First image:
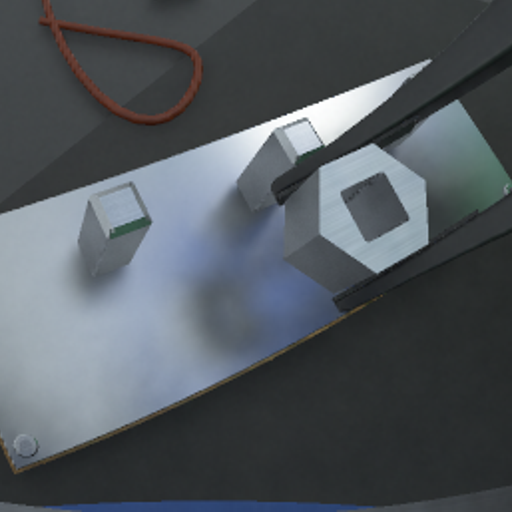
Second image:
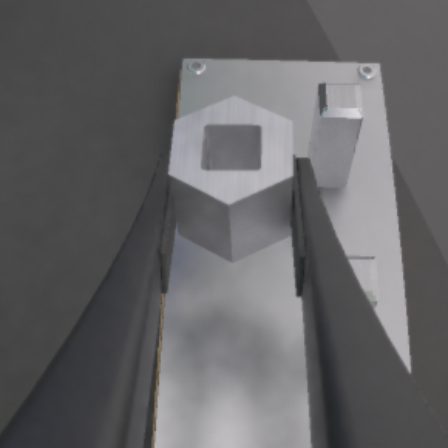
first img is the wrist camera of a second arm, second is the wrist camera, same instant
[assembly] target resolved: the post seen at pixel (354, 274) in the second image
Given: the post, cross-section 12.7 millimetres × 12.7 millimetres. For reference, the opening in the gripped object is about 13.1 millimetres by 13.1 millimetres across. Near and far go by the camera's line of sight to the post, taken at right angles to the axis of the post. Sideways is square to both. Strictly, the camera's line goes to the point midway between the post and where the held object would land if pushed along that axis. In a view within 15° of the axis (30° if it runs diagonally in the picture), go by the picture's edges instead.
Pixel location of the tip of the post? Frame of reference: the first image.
x=303, y=137
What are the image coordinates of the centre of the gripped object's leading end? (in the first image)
x=333, y=235
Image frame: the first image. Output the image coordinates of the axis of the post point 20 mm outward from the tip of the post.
x=331, y=102
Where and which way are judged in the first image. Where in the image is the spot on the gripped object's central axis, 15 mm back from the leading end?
x=358, y=218
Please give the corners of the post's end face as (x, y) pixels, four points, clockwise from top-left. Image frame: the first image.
x=279, y=128, x=308, y=117, x=326, y=146, x=297, y=159
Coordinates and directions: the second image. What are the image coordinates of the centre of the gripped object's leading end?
x=235, y=209
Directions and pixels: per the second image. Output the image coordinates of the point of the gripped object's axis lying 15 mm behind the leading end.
x=233, y=172
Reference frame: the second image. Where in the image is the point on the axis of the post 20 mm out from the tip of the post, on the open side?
x=367, y=236
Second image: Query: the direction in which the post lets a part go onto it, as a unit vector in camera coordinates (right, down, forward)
[0.02, 0.57, 0.82]
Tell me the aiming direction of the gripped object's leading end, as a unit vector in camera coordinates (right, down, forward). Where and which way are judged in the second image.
[0.06, 0.63, 0.78]
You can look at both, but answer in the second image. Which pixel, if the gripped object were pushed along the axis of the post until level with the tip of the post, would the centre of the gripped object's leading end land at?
x=234, y=227
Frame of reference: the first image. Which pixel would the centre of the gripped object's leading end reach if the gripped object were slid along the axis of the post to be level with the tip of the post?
x=319, y=245
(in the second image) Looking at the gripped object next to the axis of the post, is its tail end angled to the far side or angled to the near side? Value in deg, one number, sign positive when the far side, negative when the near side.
+3.3
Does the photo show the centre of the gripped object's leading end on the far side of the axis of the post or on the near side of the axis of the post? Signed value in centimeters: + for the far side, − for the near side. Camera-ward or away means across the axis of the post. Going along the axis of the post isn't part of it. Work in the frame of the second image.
+0.78
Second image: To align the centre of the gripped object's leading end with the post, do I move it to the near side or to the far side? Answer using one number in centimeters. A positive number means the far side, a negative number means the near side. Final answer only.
-0.78
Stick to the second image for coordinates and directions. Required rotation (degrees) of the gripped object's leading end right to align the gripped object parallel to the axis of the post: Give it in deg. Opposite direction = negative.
-3.2
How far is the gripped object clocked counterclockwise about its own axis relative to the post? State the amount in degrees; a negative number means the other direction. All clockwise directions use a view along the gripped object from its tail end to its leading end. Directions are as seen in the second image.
-1.0
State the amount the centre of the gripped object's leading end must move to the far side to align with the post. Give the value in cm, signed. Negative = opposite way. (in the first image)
+2.14
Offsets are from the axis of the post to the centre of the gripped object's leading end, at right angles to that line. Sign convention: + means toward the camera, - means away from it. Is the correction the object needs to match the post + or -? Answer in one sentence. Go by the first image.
The correction is -.
